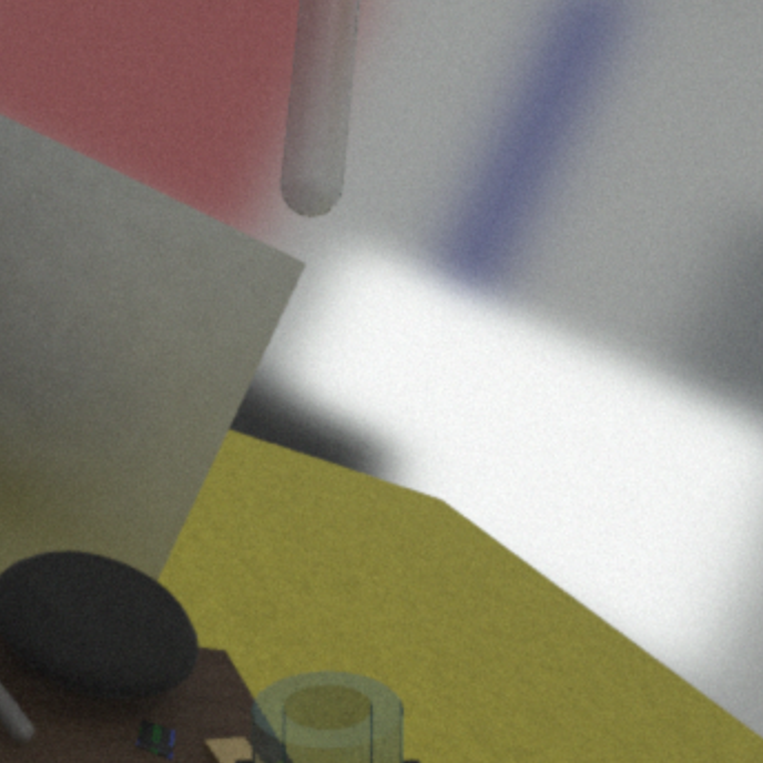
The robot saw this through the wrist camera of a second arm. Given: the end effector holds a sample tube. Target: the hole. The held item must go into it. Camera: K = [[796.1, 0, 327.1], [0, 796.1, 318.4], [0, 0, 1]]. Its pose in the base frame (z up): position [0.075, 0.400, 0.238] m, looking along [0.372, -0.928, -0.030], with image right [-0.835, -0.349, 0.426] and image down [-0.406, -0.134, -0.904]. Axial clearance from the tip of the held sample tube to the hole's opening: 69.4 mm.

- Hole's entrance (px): x=327, y=706
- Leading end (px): x=308, y=214
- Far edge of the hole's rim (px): x=327, y=684
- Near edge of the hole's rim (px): x=328, y=729
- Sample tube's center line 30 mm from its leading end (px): x=327, y=30
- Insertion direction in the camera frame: [0.00, 1.00, 0.02]
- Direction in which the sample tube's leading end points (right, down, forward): [-0.09, 0.98, -0.18]
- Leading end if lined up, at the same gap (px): x=327, y=208
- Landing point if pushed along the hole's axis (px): x=308, y=678
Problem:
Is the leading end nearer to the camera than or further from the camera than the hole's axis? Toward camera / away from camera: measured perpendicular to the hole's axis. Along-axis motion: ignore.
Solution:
Further
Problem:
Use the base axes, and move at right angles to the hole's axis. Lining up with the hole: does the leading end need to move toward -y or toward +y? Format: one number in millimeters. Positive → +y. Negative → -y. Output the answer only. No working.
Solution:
+6.6
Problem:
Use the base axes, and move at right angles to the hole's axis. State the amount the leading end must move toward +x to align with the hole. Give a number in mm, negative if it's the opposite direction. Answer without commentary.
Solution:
-5.5
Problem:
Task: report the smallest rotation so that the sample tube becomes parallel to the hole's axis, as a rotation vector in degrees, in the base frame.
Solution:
[-12, 1, 5]
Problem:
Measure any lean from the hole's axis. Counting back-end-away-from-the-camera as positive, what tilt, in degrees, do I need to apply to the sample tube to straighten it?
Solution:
-12 degrees
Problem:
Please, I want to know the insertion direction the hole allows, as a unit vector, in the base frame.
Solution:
[-0.40, -0.15, -0.90]
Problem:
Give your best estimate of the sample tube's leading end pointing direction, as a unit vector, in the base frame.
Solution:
[-0.39, 0.07, -0.92]
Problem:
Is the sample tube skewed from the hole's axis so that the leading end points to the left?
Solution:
Yes
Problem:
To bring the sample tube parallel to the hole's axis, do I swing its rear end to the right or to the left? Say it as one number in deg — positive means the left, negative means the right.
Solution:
+5
